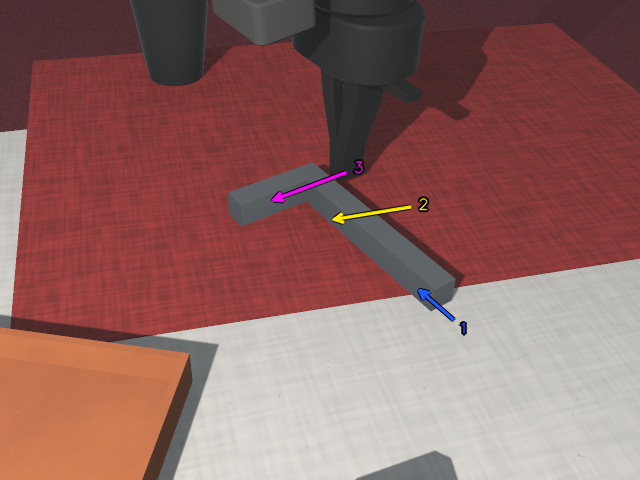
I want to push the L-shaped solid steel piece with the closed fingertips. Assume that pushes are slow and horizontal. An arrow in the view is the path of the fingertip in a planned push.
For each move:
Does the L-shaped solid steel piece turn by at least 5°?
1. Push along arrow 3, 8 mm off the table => Yes
